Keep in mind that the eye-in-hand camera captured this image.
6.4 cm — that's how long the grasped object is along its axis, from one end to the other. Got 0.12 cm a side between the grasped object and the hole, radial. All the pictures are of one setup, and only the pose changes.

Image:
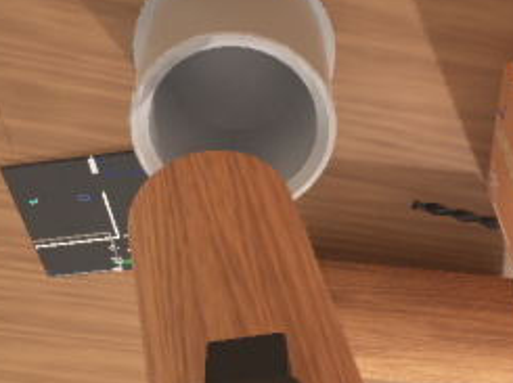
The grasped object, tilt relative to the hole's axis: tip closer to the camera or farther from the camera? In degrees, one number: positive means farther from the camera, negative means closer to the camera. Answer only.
1
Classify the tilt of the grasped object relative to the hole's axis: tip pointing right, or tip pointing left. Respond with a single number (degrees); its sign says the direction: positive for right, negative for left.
-10
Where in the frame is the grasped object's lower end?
(212, 224)
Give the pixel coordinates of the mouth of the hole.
(233, 134)
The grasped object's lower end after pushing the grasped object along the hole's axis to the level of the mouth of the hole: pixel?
(215, 162)

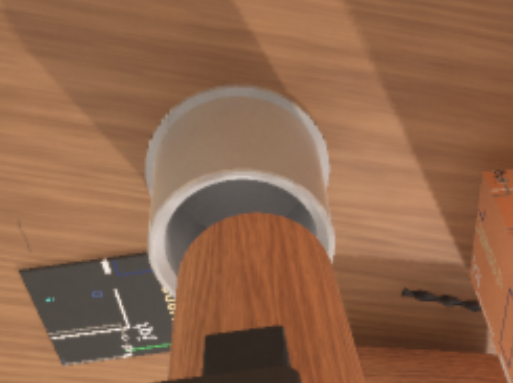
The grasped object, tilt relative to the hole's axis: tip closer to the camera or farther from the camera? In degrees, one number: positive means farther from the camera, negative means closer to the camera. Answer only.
13
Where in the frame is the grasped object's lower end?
(256, 287)
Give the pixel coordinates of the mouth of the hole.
(241, 251)
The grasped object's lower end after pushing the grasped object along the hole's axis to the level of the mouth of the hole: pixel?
(252, 236)

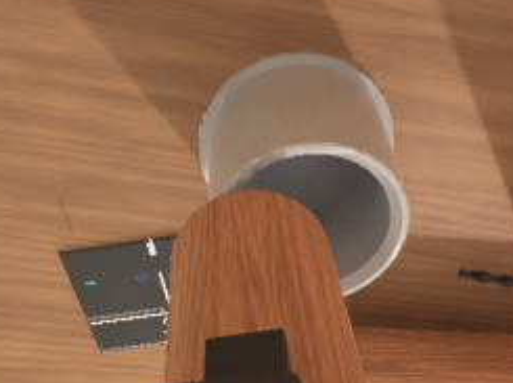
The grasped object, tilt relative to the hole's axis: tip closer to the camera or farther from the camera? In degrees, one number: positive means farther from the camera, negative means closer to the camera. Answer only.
10
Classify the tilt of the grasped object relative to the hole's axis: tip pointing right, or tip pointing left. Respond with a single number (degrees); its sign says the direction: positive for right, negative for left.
-1
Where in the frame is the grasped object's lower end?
(251, 264)
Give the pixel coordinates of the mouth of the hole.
(309, 231)
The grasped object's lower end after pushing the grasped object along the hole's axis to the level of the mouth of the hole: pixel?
(249, 235)

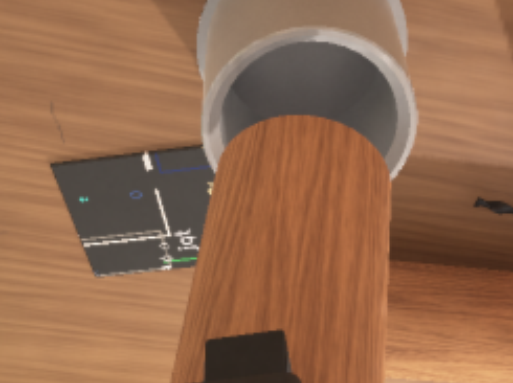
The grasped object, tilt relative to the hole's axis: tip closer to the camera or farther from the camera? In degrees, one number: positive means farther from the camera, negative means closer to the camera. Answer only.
-5
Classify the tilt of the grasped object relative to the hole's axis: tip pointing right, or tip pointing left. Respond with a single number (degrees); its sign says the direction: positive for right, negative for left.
8
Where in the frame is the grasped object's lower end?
(302, 187)
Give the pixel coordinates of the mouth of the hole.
(309, 133)
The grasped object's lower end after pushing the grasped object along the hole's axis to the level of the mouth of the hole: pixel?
(299, 143)

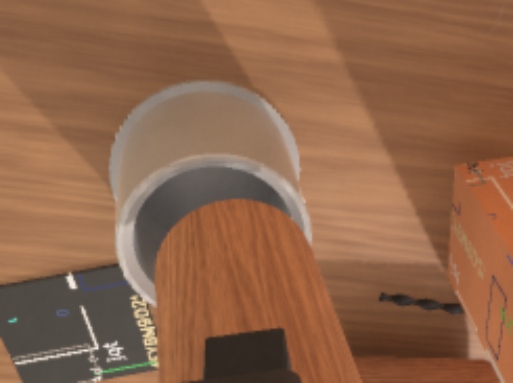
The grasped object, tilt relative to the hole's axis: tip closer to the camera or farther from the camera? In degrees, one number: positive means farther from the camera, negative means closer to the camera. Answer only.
5
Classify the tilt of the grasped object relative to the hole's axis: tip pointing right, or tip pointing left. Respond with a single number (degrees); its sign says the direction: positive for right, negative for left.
-1
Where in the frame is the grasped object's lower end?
(235, 273)
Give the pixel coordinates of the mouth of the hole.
(215, 245)
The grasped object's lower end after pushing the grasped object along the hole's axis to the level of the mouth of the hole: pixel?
(230, 242)

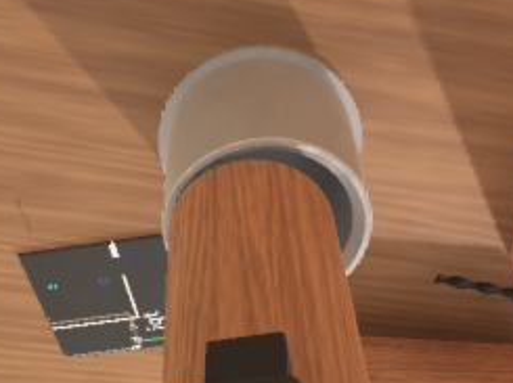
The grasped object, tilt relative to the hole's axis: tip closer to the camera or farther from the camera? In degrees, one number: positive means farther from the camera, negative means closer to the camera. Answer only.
2
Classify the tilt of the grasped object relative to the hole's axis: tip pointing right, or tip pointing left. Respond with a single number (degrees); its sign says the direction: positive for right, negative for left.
-1
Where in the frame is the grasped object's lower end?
(252, 233)
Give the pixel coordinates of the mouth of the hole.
(268, 232)
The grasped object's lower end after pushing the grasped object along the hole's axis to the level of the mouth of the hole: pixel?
(251, 224)

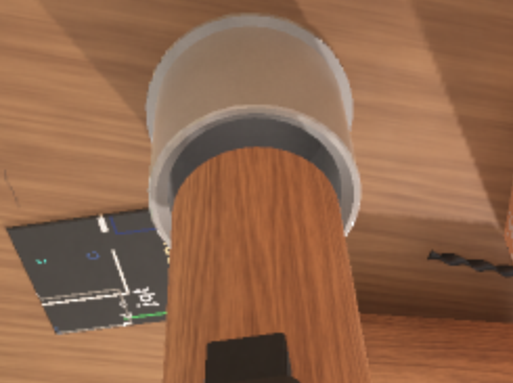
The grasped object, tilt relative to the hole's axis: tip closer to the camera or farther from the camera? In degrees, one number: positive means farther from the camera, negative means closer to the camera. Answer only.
0
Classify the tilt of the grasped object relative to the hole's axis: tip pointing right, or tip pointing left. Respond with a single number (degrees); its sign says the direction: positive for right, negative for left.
0
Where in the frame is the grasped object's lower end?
(256, 220)
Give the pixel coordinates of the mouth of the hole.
(255, 203)
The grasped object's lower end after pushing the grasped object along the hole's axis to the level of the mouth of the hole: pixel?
(255, 203)

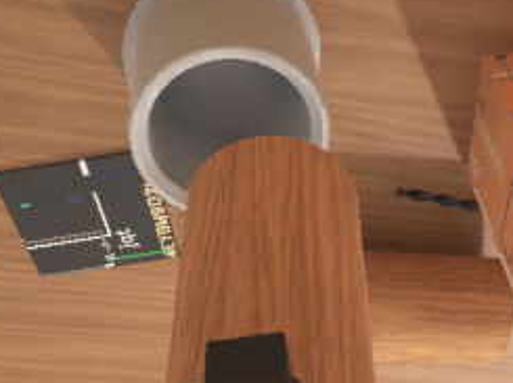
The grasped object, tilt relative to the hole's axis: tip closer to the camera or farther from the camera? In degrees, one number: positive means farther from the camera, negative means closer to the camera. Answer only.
1
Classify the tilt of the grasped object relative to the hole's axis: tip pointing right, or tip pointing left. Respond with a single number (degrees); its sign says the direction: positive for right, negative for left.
5
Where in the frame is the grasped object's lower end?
(272, 209)
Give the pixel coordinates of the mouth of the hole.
(230, 141)
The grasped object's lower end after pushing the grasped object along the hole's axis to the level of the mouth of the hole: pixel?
(262, 135)
